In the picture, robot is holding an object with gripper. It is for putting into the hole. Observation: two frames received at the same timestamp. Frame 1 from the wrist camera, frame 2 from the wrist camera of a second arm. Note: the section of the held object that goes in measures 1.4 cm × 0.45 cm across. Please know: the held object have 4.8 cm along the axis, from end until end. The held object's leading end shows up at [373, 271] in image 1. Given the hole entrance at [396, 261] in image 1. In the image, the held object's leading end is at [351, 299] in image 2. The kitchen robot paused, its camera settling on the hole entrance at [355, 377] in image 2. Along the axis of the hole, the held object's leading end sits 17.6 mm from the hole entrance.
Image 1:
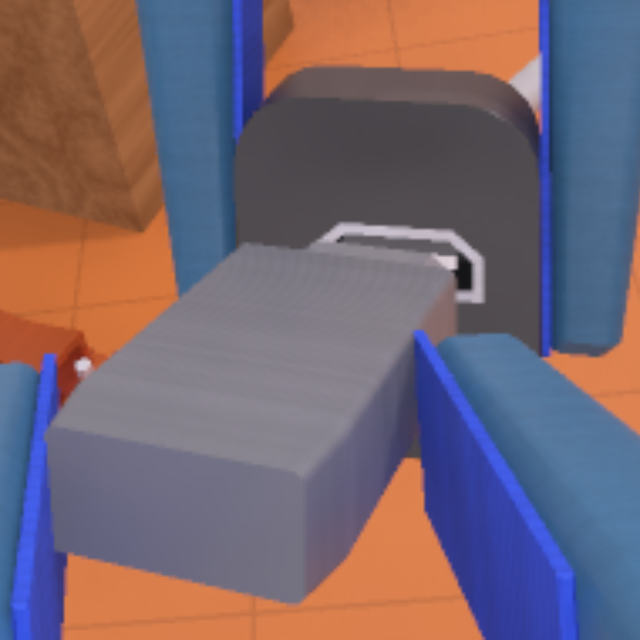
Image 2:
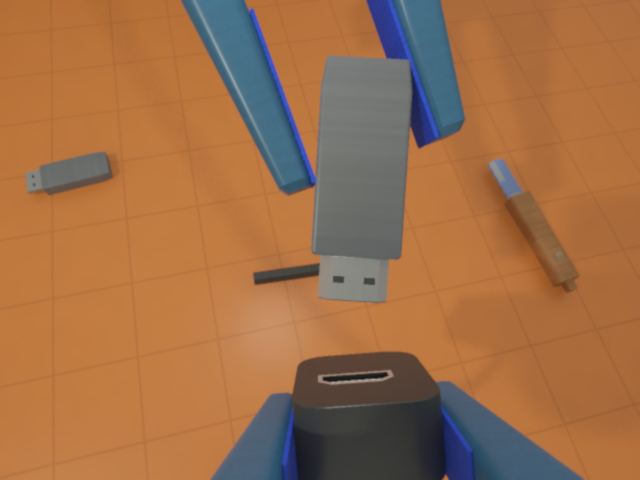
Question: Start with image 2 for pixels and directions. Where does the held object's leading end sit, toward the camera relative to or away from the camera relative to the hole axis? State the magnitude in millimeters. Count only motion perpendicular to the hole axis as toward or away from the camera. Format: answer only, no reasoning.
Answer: 4.7 mm toward
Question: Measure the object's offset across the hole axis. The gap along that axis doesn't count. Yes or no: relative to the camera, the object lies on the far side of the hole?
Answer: No
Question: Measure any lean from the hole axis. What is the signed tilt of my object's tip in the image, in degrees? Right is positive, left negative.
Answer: -8°
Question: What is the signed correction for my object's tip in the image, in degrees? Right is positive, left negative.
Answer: 8°
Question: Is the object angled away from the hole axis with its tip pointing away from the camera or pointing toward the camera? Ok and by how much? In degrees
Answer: 1 degree away
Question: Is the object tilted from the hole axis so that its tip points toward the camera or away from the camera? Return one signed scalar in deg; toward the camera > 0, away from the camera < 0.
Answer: -1
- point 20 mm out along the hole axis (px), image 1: [374, 336]
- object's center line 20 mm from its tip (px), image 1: [306, 350]
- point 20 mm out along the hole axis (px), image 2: [348, 285]
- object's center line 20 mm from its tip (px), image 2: [358, 202]
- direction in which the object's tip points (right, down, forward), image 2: [-0.06, 1.00, 0.04]
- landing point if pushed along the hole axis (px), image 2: [358, 385]
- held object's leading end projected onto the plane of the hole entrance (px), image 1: [393, 212]
